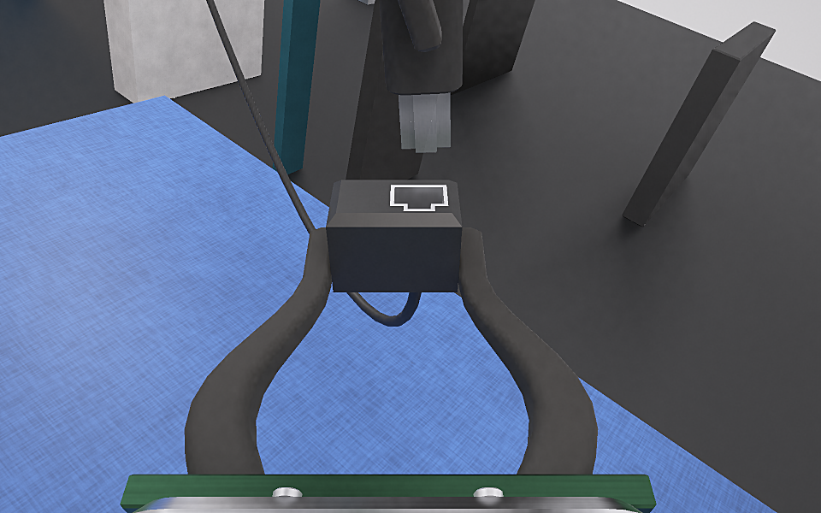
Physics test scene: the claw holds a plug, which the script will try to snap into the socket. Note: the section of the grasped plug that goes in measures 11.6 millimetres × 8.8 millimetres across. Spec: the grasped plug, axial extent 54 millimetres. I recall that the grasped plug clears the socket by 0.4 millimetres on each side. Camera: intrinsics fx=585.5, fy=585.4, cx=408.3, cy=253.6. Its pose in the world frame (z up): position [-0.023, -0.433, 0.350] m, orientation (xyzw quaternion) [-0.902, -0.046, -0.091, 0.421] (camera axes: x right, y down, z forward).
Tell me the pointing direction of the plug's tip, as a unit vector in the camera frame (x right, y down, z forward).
[0.05, 0.79, 0.62]
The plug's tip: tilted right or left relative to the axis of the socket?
Right
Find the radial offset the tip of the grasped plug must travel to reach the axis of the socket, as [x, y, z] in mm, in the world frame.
[-1.5, -4.1, -0.3]
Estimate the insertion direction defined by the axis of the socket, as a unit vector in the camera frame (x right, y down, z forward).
[0.00, 0.77, 0.64]
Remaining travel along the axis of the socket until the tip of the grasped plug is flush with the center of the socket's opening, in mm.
12.7 mm
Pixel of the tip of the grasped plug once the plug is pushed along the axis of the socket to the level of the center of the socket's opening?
[425, 186]
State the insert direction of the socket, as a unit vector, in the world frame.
[0.20, 0.00, -0.98]
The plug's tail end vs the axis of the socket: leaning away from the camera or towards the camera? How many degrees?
Away, 2 deg
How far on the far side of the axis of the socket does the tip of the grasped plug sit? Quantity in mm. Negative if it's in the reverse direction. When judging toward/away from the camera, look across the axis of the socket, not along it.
4.1
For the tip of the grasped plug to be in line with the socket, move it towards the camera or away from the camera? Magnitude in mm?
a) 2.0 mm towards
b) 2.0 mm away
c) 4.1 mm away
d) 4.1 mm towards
d
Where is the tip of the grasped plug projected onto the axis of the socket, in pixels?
[419, 150]
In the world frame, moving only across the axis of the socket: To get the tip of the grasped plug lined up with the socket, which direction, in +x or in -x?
-x
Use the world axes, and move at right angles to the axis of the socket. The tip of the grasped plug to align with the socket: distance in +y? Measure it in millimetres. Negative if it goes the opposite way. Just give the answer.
-4.1
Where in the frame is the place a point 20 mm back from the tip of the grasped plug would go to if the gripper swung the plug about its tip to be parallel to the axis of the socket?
[427, 61]
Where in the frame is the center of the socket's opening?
[418, 195]
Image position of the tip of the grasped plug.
[425, 142]
